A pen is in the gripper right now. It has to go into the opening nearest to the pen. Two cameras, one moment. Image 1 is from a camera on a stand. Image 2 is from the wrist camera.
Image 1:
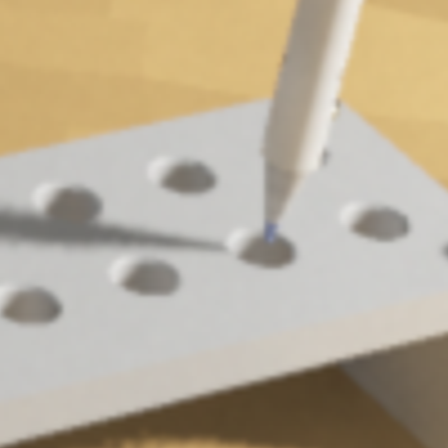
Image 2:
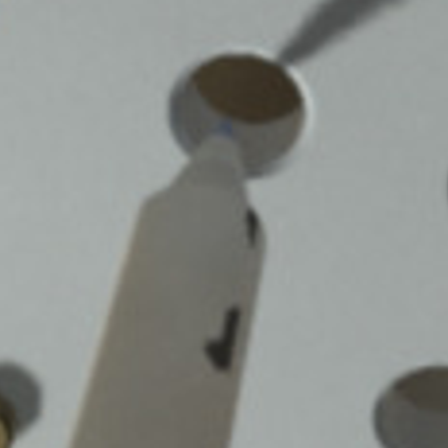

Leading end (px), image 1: (268, 239)
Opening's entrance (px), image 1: (262, 248)
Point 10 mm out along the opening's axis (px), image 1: (273, 192)
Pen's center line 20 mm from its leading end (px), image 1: (297, 123)
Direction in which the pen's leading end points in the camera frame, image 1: [-0.16, 0.89, 0.42]
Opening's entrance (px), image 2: (241, 114)
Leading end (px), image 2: (226, 124)
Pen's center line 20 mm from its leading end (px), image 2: (185, 291)
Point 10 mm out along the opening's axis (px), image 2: (224, 181)
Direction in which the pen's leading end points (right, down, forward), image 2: [0.01, -0.47, 0.88]
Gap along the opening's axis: 2.1 mm
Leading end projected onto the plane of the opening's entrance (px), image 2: (229, 111)
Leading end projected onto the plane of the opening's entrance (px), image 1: (266, 251)

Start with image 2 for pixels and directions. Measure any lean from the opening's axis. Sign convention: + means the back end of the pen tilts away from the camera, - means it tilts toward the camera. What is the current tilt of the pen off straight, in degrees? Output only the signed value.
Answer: +4.2

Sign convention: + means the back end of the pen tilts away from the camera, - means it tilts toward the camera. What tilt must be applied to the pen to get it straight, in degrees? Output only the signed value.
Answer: -4.2

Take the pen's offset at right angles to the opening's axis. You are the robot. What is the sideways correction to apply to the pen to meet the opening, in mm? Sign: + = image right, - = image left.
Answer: +0.9 mm

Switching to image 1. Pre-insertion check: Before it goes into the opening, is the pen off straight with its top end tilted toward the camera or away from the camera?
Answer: Its top end is tilted 3.3° away from the camera.

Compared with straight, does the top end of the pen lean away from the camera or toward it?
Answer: away
